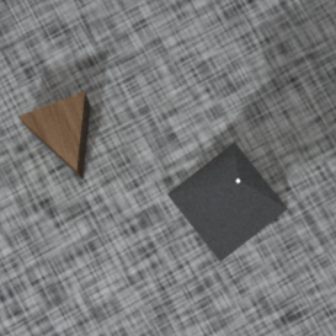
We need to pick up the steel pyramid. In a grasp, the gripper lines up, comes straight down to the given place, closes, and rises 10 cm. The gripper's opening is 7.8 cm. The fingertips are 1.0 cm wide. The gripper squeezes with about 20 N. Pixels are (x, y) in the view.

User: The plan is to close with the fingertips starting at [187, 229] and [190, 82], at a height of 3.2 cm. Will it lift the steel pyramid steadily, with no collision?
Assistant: No
